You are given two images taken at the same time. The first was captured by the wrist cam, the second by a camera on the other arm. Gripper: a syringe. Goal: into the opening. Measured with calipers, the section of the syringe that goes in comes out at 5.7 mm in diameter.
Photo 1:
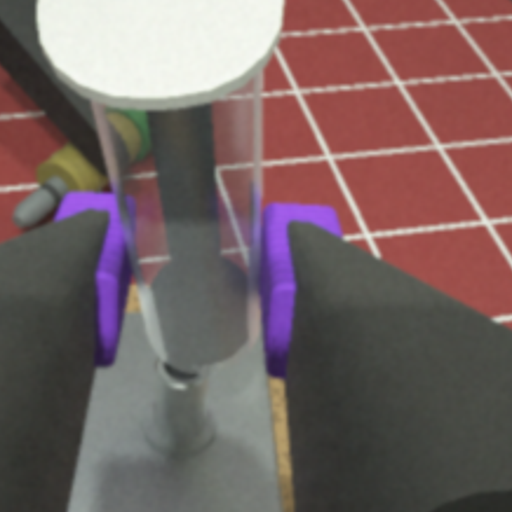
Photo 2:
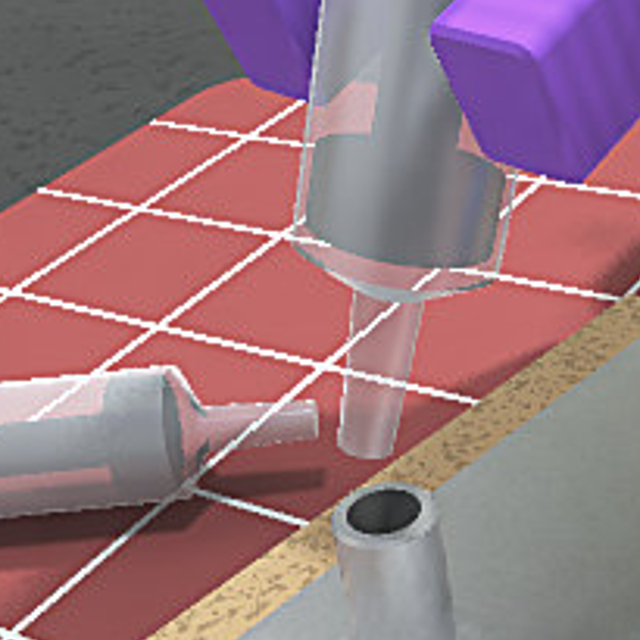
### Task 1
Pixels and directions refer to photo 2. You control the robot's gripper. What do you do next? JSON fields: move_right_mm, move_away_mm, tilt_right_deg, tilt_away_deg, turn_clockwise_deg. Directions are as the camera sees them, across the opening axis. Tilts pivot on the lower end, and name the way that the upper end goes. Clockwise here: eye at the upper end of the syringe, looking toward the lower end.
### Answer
{"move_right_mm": 0.6, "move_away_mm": -4.6, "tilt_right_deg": -18, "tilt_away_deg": -7, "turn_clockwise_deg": 0}
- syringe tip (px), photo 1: (207, 363)
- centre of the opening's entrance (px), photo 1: (182, 365)
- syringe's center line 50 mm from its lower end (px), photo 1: (190, 207)
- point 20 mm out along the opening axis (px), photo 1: (186, 281)
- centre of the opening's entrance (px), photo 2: (383, 511)
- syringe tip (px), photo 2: (365, 446)
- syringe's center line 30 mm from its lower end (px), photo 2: (422, 88)
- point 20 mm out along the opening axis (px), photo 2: (345, 299)
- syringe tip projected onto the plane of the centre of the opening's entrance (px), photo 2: (371, 481)
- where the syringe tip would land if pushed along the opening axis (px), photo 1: (206, 377)
